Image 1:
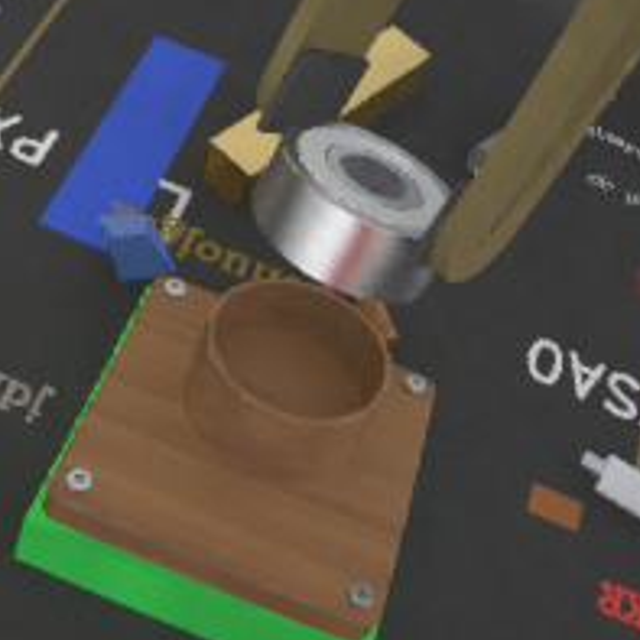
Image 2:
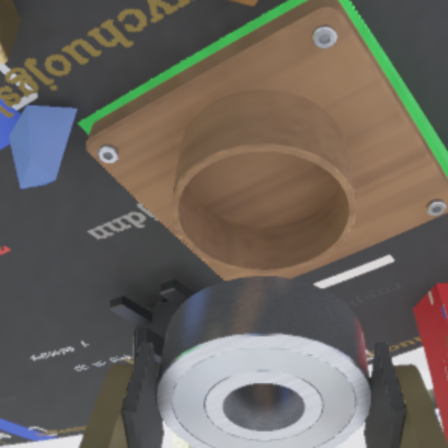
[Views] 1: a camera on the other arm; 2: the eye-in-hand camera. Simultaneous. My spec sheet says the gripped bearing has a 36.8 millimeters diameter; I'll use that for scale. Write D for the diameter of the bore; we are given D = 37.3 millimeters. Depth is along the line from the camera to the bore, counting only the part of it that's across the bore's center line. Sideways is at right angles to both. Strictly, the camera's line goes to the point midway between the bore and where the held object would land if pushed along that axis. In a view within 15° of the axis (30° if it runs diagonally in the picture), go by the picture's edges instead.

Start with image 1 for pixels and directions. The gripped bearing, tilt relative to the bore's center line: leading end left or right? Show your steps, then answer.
Leading end at (341, 237)
10 mm back along its center line: (365, 194)
If it were straight, that would be at (358, 196)
The difference has a component of 5.2 px right
At about 5.49 px/mm, that's 5.2 / 5.49 = 0.9 mm
Its back end leans asin(0.9 / 10) = 5° that way, so its leading end points left
Answer: Left
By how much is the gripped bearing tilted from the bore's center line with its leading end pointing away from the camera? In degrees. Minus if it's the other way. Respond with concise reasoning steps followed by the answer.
If it were straight, the gripped bearing would be seen about 52° from end-on
It's seen about 63° from end-on
Its back end leans 63 - 52 = 11° farther from the camera, so its leading end points closer to the camera
Answer: -11
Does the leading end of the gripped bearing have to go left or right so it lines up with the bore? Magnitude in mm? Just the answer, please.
1.2 mm right
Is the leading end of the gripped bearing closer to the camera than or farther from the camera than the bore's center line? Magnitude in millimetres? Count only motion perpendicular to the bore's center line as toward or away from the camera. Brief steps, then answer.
Image 1: leading end at (341, 237), bore at (300, 347)
Image 2: leading end at (264, 349), bore at (263, 216)
Let g be the gap along the axis, d the offset away from image 1's camera, and s the offset to the right in image 1
s ≈ -1.2 mm
In image 1 it looks 21.6 mm out along the axis: 0.73 g + 0.69 d = 21.6
In image 2 it looks 25.2 mm out along the axis: 0.72 g - 0.6 d - 0.34 s = 25.2
Solving: g = 32.2 mm, d = -2.7 mm
Answer: 2.7 mm closer
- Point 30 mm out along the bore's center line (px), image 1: (347, 240)
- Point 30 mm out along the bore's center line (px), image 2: (263, 332)
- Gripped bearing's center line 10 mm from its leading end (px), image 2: (263, 390)
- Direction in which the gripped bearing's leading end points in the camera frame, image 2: [0.01, -0.38, 0.93]
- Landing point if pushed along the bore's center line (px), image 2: (264, 225)
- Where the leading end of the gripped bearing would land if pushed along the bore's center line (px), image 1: (291, 352)
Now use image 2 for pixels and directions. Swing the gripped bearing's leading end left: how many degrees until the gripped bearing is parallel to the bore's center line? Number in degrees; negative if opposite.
0
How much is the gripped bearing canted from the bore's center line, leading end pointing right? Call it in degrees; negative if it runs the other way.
0
